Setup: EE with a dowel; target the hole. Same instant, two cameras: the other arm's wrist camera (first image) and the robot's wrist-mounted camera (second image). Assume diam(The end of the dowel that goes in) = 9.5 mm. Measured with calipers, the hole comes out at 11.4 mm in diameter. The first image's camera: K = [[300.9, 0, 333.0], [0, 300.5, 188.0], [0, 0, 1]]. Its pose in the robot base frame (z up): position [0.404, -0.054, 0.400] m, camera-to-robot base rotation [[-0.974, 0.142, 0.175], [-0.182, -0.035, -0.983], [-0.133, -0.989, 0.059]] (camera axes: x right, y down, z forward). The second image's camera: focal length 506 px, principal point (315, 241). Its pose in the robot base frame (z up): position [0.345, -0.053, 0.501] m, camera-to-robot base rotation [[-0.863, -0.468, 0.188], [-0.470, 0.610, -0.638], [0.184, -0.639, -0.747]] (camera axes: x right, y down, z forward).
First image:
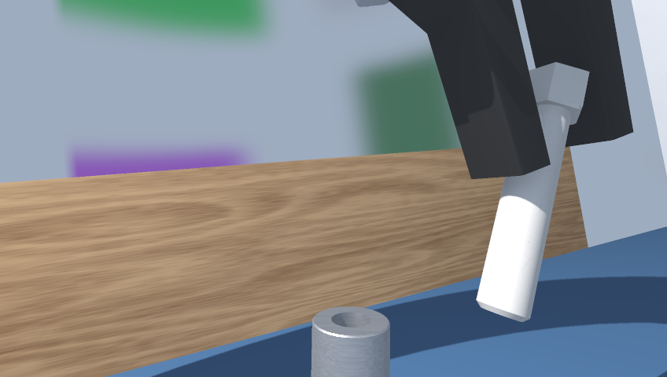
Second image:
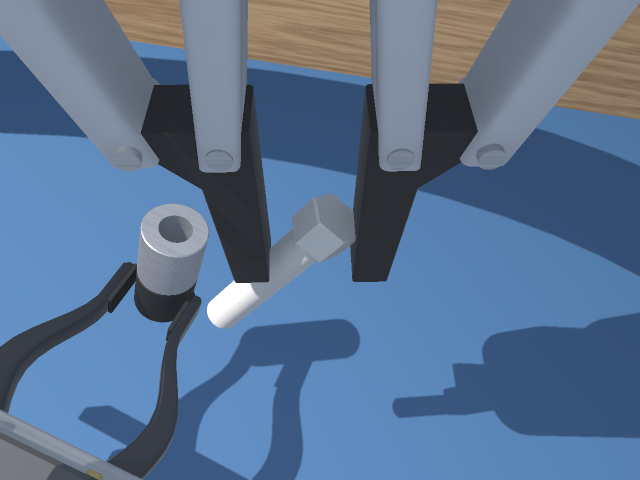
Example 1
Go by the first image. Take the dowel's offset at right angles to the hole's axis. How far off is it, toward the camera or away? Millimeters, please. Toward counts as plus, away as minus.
+21 mm

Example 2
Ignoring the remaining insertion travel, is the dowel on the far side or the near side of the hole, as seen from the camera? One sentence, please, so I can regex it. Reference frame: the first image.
It is on the near side.

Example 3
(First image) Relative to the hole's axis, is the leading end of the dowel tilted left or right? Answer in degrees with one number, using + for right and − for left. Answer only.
-15

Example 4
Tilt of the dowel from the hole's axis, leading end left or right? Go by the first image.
left

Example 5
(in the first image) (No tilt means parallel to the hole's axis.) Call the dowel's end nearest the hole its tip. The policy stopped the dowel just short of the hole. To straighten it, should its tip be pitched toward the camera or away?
Its tip should be pitched away from the camera.

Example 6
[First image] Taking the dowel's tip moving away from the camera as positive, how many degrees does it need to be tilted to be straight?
12°
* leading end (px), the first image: (500, 314)
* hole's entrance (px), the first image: (350, 319)
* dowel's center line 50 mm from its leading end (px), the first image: (549, 91)
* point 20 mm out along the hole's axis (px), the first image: (351, 250)
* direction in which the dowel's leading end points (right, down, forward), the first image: [-0.31, 0.94, -0.17]
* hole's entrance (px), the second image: (175, 228)
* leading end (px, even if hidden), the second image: (220, 314)
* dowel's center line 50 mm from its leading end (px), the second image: (329, 223)
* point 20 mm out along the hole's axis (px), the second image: (182, 190)
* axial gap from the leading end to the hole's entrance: 12 mm
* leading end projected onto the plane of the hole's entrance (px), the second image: (213, 333)

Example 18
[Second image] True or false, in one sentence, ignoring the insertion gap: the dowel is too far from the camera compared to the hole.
False, it is not too far from the camera.
